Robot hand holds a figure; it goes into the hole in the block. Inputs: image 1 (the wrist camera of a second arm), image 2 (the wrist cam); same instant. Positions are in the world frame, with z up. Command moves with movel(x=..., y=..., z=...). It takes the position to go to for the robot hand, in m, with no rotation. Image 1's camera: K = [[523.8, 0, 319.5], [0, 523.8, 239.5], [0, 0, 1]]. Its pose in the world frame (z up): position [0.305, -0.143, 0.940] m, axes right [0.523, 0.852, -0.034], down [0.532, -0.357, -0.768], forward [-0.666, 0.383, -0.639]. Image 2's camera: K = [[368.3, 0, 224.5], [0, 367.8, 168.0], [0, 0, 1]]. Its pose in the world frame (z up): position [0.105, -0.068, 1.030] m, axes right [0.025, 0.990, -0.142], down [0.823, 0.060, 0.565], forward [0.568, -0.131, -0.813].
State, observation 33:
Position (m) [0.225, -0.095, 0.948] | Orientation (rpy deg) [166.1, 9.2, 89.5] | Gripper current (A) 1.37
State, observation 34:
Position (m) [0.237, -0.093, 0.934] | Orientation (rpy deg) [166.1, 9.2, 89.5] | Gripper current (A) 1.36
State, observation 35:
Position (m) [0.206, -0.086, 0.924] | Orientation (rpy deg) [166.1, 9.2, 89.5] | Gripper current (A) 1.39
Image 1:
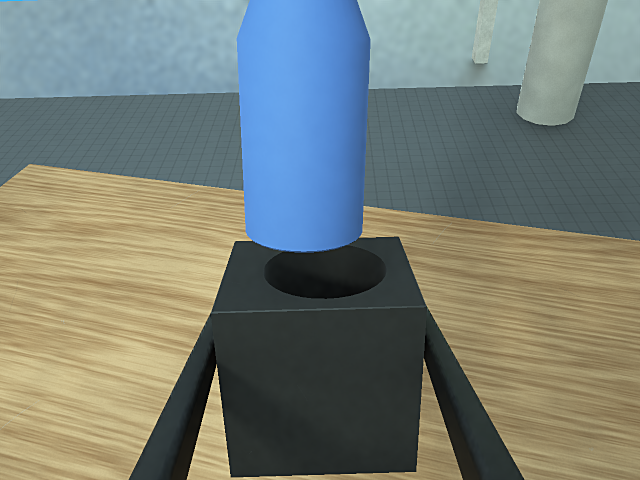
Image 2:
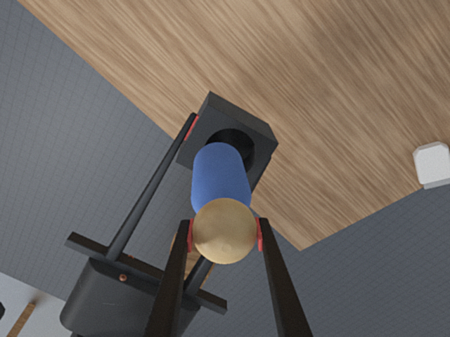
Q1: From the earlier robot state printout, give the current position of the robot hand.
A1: [0.206, -0.086, 0.924]

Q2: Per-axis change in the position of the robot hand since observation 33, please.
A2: [-0.019, 0.009, -0.024]

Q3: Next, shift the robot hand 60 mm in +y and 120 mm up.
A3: movel(x=0.206, y=-0.026, z=1.044)

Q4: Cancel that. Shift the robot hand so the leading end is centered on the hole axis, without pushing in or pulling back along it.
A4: movel(x=0.204, y=-0.079, z=0.922)
